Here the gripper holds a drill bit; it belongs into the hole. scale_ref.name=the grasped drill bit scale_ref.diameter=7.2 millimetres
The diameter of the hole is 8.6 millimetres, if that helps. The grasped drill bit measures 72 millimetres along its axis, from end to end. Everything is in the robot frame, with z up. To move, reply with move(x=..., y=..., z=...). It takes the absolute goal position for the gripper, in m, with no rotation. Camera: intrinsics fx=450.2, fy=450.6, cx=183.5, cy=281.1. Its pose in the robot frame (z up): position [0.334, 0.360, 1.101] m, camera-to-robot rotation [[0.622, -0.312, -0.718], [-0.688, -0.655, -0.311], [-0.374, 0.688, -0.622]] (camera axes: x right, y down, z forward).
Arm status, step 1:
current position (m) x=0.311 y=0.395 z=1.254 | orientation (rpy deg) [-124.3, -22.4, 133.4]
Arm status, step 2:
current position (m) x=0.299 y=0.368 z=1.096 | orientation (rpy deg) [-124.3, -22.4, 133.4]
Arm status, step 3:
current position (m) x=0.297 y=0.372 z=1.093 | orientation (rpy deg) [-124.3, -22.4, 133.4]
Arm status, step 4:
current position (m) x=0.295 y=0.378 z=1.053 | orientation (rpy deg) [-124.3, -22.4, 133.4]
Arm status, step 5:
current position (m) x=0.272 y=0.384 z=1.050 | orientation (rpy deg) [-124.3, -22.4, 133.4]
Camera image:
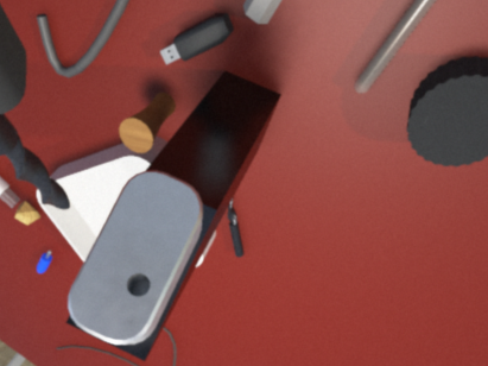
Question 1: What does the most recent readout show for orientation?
[-124.3, -22.4, 133.4]
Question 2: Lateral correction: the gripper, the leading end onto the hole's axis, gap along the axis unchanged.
move(x=0.280, y=0.360, z=1.057)
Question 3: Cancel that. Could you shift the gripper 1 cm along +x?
move(x=0.282, y=0.384, z=1.050)
